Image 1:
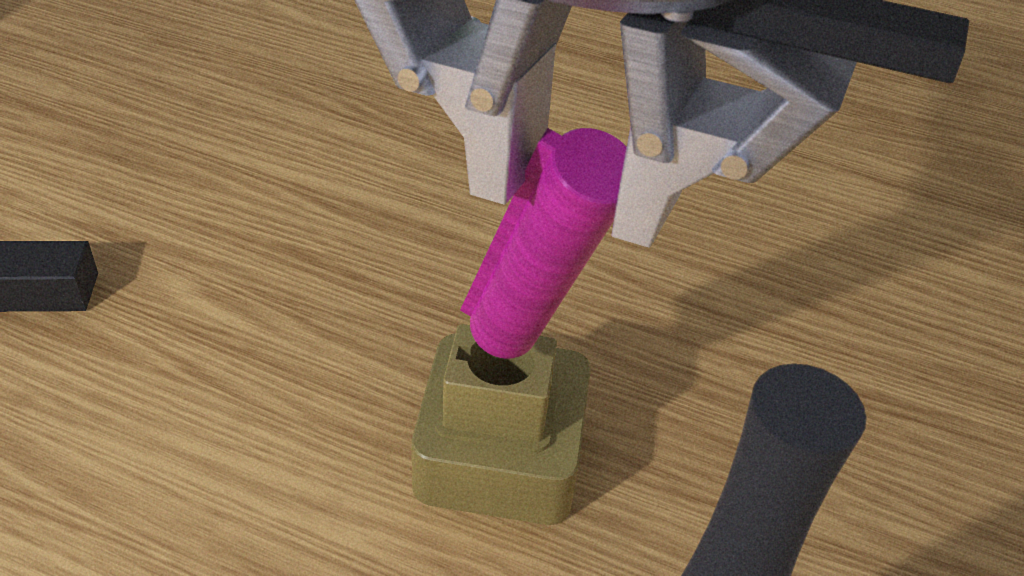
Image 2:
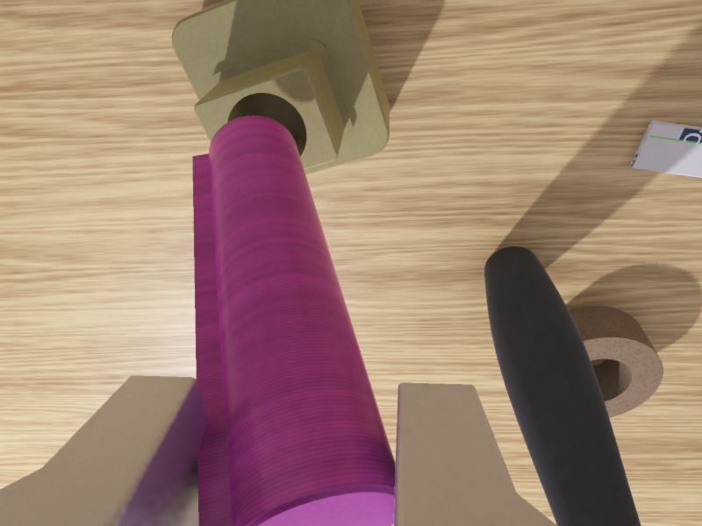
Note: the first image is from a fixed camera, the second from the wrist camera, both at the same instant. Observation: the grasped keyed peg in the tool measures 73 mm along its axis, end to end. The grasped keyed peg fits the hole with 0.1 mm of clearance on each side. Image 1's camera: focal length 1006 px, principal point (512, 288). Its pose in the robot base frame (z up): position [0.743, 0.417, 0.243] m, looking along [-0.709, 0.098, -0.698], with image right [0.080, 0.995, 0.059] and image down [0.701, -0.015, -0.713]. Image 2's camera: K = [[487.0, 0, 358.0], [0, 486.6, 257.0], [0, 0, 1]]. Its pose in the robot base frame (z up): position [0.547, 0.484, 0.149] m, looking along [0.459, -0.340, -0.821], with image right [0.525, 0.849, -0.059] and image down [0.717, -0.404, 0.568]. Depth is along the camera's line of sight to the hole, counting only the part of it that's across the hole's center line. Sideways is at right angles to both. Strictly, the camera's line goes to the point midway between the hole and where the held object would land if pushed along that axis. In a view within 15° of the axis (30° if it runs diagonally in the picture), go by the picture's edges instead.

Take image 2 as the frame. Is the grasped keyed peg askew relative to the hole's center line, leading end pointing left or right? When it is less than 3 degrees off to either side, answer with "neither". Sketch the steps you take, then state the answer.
Leading end at (253, 154)
50 mm back along its center line: (289, 348)
If it were straight, that would be at (157, 315)
The difference has a component of 131.7 px right
At about 7.81 px/mm, that's 131.7 / 7.81 = 16.9 mm
Its rear end leans asin(16.9 / 50) = 20° that way, so its leading end points left
Final answer: left
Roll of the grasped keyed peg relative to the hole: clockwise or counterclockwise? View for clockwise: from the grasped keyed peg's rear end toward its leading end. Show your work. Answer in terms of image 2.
Across its leading end, its midline runs from (205, 163) to (301, 146)
Matched to the hole, that would run from (210, 173) to (297, 135)
So it's rolled about 15° clockwise
Final answer: clockwise
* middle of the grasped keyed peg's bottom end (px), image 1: (503, 327)
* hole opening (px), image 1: (501, 359)
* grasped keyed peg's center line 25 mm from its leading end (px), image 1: (529, 281)
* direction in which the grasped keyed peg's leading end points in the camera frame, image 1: [-0.25, 0.47, 0.85]
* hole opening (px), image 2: (267, 133)
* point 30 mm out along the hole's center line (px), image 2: (230, 194)
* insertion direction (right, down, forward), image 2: [0.06, -0.57, 0.82]
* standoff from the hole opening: 12.3 mm
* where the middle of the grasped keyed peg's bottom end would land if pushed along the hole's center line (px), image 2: (266, 133)
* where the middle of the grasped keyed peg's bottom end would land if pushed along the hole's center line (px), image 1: (501, 359)
